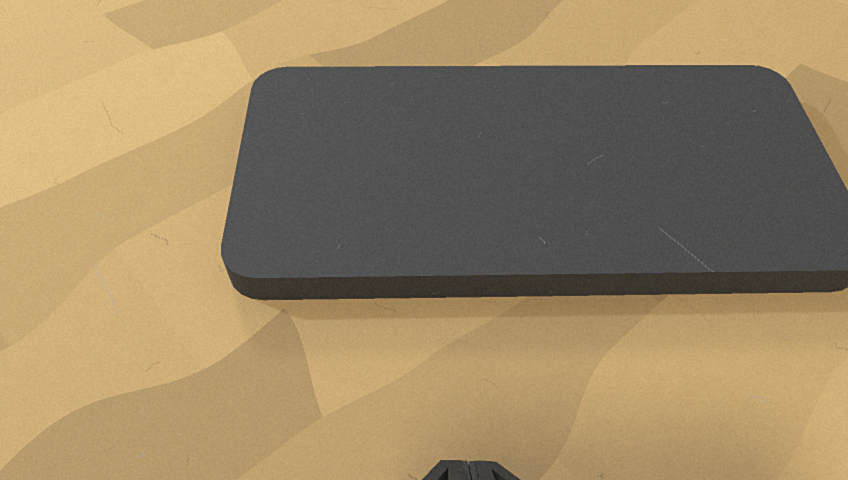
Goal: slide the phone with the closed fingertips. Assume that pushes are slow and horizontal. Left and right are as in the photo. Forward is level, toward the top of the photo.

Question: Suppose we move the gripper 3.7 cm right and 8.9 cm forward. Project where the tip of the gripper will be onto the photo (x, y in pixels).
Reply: [589, 153]

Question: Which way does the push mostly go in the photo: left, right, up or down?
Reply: up

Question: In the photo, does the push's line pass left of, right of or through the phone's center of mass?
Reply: Right of it

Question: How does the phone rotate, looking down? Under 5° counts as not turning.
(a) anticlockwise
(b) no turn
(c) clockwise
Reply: a

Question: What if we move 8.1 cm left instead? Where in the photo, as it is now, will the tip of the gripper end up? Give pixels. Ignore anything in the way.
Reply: [53, 475]
